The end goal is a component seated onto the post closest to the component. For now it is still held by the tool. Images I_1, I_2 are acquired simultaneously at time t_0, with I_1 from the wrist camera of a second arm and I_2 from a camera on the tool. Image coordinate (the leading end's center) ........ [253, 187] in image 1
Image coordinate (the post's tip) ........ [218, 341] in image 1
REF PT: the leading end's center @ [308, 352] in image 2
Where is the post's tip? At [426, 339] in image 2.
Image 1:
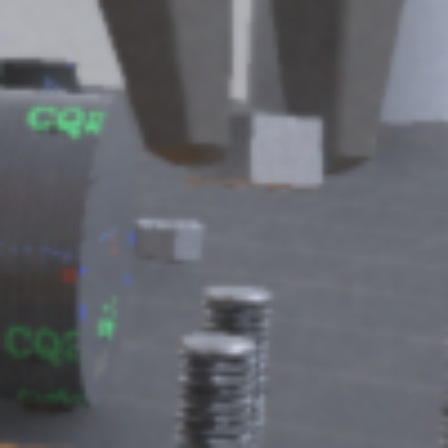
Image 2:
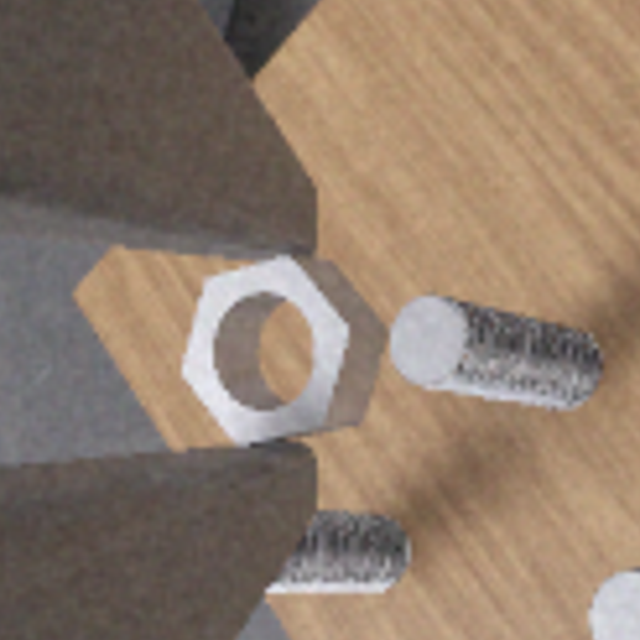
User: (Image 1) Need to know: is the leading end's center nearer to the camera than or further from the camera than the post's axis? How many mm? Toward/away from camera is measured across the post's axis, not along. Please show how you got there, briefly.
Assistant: Image 1: leading end at [253, 187], post at [218, 341]
Image 2: leading end at [308, 352], post at [426, 339]
Let g be the gap along the axis, d the offset away from image 1's camera, and s the offset to the right in image 1
s ≈ 2.6 mm
In image 1 it looks 15.5 mm out along the axis: 0.98 g + 0.19 d = 15.5
In image 2 it looks 8.8 mm out along the axis: 0.53 g - 0.7 d + 0.47 s = 8.8
Solving: g = 15.6 mm, d = 1.0 mm
Answer: Further, 1.0 mm

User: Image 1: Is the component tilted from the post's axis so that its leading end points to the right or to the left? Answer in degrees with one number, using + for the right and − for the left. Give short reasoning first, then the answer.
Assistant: Leading end at [253, 187]
10 mm back along its center line: [258, 85]
If it were straight, that would be at [259, 86]
The difference has a component of 0.7 px to the left
At about 10.13 px/mm, that's 0.7 / 10.13 = 0.1 mm
Its back end leans asin(0.1 / 10) = 1° that way, so its leading end points to the right
Answer: 1

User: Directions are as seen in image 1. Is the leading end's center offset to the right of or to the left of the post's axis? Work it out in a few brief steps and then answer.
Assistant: Leading end at [253, 187], post at [218, 341]
Gap along the axis ≈ 15.5 mm
Pushed straight on, it lands at [243, 340]
Its miss has a component of 25.6 px to the right
Scale that way ≈ 9.95 px/mm
Offset = 25.6 / 9.95 = 2.6 mm
Answer: Right

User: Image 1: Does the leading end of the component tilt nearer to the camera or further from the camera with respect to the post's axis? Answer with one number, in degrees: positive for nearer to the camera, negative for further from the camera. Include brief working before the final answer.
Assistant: If it were straight, the component would be seen about 83° from end-on
It's seen about 91° from end-on
Its back end leans 91 - 83 = 8° further from the camera, so its leading end points nearer to the camera
Answer: 8
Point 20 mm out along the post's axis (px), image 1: [230, 141]
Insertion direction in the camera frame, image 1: [-0.05, 0.97, 0.22]
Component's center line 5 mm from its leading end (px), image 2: [275, 351]
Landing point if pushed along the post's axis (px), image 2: [414, 370]

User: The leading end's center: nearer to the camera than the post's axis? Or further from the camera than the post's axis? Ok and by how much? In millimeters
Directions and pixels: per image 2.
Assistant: Further, 0.6 mm

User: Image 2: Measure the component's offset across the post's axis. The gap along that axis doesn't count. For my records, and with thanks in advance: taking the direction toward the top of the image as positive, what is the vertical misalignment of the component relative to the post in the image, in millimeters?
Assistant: -2.7 mm

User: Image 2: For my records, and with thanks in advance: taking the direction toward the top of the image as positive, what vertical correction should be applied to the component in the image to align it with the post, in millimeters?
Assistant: +2.7 mm
